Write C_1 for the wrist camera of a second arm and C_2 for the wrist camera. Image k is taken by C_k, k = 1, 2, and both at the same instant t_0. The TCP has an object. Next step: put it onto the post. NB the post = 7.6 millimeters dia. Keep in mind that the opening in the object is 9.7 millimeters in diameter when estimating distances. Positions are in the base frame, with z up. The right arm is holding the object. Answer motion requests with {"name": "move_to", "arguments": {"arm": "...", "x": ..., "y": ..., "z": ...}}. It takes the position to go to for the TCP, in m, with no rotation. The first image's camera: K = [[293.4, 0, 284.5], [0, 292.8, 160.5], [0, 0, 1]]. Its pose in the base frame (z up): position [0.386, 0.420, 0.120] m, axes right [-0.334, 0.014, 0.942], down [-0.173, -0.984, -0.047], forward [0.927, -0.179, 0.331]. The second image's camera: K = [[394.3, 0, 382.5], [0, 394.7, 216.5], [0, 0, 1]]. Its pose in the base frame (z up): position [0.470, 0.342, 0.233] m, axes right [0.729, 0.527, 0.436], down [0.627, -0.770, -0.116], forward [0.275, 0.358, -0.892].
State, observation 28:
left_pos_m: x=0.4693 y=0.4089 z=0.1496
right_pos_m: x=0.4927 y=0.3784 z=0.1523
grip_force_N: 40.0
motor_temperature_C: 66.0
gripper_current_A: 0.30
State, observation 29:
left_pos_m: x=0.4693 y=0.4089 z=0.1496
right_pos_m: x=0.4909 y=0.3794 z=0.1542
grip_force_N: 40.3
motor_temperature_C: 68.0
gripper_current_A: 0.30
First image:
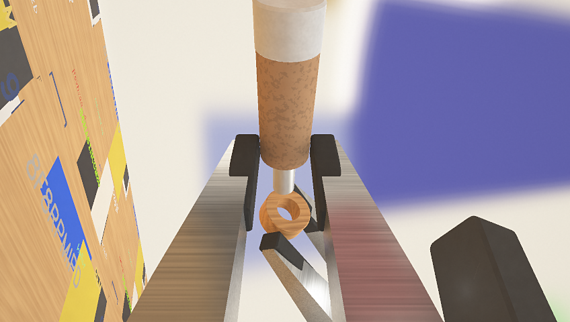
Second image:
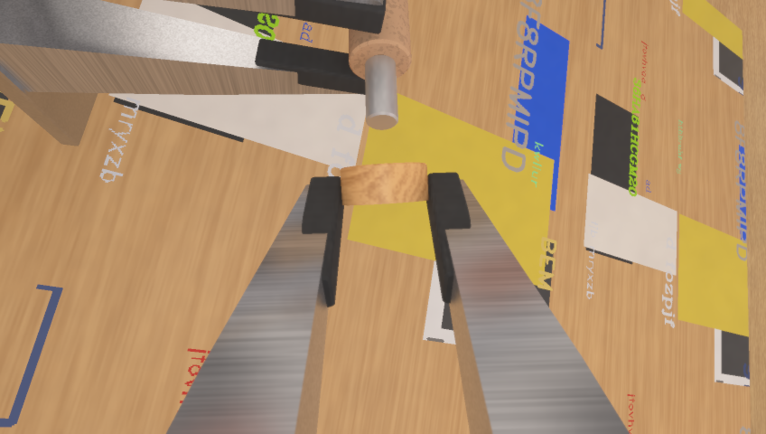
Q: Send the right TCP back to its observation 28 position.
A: {"name": "move_to", "arguments": {"arm": "right", "x": 0.4927, "y": 0.3784, "z": 0.1523}}
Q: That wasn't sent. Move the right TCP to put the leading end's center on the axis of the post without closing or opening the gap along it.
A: {"name": "move_to", "arguments": {"arm": "right", "x": 0.4920, "y": 0.3797, "z": 0.1522}}
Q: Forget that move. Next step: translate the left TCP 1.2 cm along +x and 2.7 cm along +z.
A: {"name": "move_to", "arguments": {"arm": "left", "x": 0.4813, "y": 0.4089, "z": 0.1766}}
